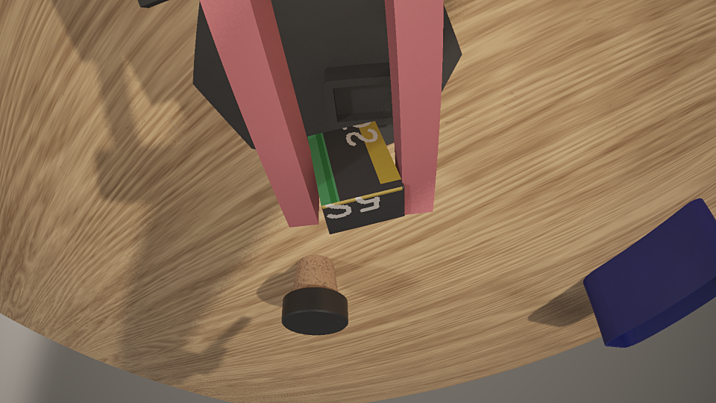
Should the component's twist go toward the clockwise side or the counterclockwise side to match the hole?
clockwise
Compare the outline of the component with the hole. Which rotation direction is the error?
Counterclockwise
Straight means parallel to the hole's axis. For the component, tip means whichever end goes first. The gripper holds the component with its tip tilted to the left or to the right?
The tip is tilted to the left.
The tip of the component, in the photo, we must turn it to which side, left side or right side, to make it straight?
right
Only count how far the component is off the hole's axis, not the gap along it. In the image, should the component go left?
No
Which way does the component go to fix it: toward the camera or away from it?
Toward the camera, 4.9 mm.
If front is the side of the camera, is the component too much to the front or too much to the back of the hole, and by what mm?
Too much to the back, 4.9 mm.
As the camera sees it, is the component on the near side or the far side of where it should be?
the far side
